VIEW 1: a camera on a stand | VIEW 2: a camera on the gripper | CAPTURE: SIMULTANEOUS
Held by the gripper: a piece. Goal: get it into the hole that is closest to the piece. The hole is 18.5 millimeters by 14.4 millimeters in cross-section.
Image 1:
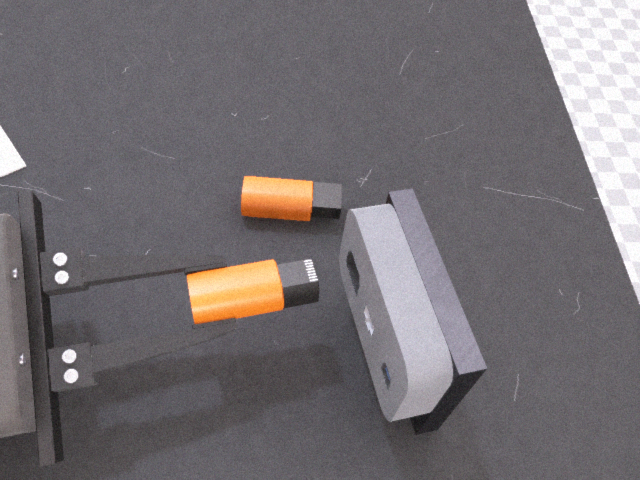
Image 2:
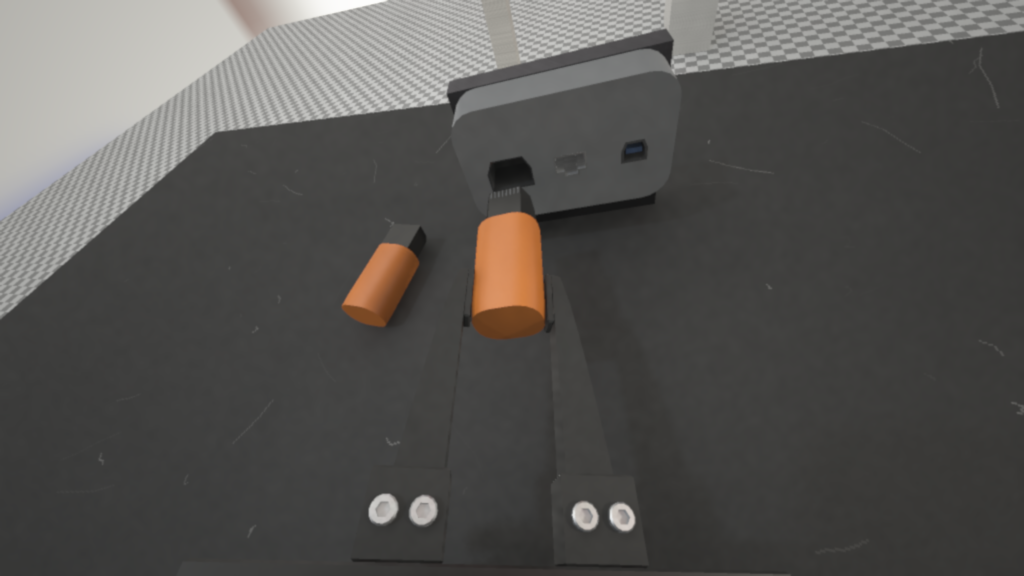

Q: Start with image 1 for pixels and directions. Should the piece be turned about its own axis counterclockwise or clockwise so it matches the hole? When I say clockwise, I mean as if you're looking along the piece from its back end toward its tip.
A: Clockwise

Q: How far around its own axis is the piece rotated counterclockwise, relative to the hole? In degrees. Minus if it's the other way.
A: +3

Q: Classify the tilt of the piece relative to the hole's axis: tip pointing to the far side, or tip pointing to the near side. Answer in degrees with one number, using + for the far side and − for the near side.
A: 0

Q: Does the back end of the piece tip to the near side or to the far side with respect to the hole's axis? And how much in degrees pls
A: 0°

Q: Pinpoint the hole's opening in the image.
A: (353, 271)

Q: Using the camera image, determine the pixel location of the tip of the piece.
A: (314, 277)

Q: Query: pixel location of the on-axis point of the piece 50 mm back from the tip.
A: (207, 297)

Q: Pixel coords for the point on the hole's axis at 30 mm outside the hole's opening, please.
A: (291, 281)

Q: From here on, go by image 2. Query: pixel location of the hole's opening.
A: (510, 174)

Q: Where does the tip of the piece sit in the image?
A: (509, 202)

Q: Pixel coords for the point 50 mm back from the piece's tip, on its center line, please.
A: (508, 303)

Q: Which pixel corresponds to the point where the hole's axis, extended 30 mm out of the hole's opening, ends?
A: (509, 221)

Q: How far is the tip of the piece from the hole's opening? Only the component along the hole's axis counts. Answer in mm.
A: 19.0 mm

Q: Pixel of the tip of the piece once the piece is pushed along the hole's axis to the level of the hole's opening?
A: (510, 174)

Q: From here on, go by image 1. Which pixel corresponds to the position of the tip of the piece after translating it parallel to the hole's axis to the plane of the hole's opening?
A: (353, 271)
